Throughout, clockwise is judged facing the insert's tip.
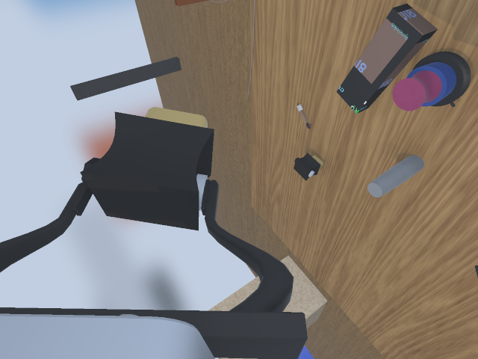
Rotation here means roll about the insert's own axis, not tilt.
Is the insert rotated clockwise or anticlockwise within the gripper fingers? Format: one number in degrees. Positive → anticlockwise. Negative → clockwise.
+11
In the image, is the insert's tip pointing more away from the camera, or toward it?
Away
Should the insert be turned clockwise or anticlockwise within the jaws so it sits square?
Clockwise
